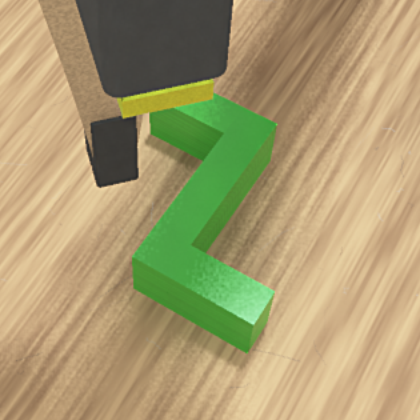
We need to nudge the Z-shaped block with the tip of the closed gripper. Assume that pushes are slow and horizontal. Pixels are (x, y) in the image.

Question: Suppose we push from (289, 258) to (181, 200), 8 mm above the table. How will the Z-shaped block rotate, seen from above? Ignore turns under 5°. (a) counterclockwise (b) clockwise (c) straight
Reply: c
